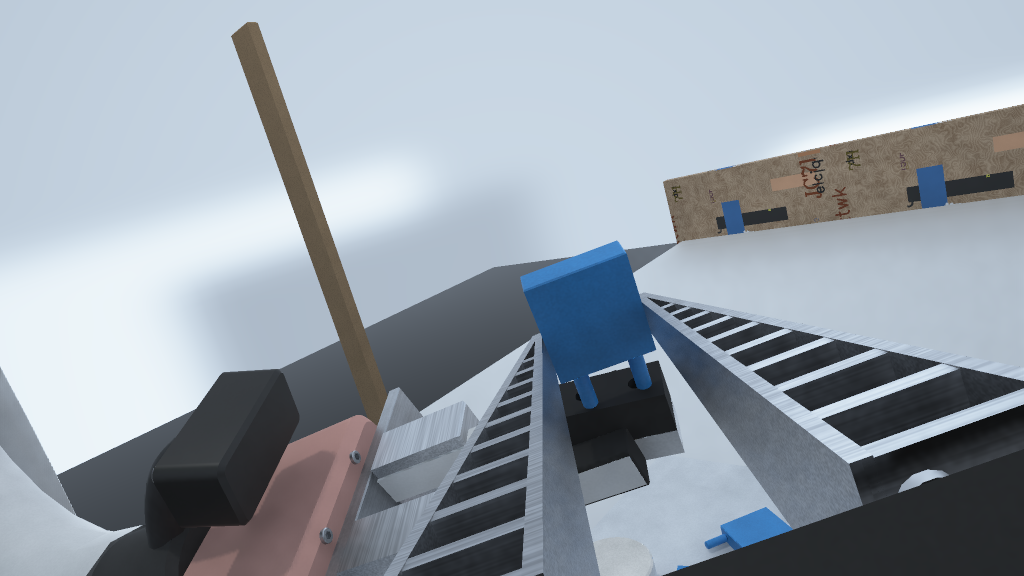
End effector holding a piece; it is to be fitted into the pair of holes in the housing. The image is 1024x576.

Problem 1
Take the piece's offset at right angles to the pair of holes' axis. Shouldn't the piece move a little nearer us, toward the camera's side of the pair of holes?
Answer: No
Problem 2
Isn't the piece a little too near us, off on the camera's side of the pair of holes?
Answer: Yes
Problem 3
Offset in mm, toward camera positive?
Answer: 5 mm
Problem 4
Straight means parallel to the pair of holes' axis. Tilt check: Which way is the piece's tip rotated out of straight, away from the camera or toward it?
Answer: The tip is rotated 2° toward the camera.
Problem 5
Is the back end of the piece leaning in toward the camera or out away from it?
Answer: away
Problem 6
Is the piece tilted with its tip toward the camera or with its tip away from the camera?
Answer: It's tilted 2° with its tip toward the camera.
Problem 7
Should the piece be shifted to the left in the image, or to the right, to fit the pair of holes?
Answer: It should be shifted to the left.
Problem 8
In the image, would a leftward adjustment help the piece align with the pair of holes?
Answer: Yes
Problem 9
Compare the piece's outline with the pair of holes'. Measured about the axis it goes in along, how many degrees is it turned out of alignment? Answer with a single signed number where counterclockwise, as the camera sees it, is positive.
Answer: +12 degrees
